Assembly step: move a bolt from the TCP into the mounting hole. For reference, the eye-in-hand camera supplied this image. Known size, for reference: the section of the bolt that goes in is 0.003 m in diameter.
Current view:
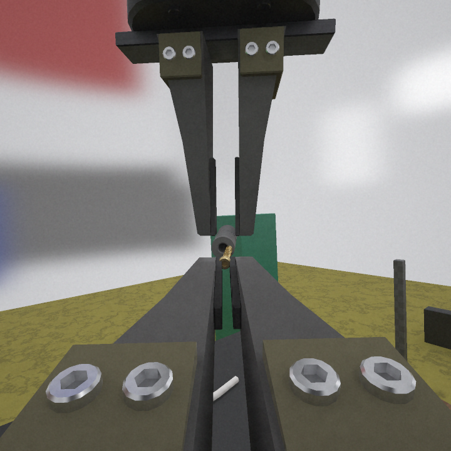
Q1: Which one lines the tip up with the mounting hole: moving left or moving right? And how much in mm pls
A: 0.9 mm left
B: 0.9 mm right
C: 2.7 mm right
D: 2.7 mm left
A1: D

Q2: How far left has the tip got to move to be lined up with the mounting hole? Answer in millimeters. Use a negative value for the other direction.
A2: 2.7
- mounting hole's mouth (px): x=223, y=248
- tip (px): x=229, y=248
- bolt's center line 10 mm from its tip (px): x=226, y=256
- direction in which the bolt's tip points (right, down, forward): [0.11, -0.22, 0.97]
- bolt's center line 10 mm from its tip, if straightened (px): x=227, y=255
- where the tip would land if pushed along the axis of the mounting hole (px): x=229, y=248
